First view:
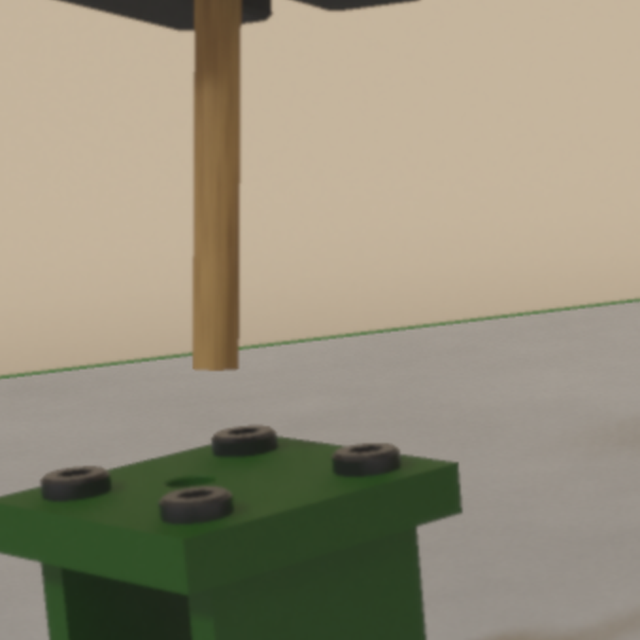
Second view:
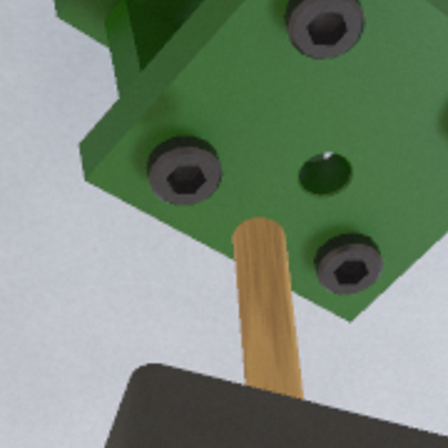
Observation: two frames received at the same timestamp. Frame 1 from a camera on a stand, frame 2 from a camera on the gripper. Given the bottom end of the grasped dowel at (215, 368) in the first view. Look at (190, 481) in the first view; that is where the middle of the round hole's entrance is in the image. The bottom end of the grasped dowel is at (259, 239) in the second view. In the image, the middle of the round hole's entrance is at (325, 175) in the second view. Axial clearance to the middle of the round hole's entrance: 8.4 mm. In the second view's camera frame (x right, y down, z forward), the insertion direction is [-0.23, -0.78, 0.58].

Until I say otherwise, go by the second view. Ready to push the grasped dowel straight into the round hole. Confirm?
No. Swing the grasped dowel's back end 5.1° right and 5.7° to the far side, pivoting on its leading end. Move the grasped dowel 6.4 mm right and 2.9 mm to the far side. Then slide it straight in.
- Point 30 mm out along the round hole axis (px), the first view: (156, 130)
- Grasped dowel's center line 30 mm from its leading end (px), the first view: (217, 23)
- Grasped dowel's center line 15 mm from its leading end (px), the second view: (272, 369)
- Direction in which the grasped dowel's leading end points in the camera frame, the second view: [-0.13, -0.75, 0.65]
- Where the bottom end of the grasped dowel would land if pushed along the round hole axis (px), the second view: (241, 168)
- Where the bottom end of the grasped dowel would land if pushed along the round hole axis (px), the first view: (224, 462)
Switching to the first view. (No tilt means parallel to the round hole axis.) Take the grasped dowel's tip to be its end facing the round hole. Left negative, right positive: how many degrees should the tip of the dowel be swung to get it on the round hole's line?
5.8°
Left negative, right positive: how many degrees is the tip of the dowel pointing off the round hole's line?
-5.8°
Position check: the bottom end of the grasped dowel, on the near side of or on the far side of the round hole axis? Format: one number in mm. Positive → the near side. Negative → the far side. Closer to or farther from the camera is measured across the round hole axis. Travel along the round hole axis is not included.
-6.3
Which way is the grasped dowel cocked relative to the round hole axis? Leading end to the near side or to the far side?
Near side
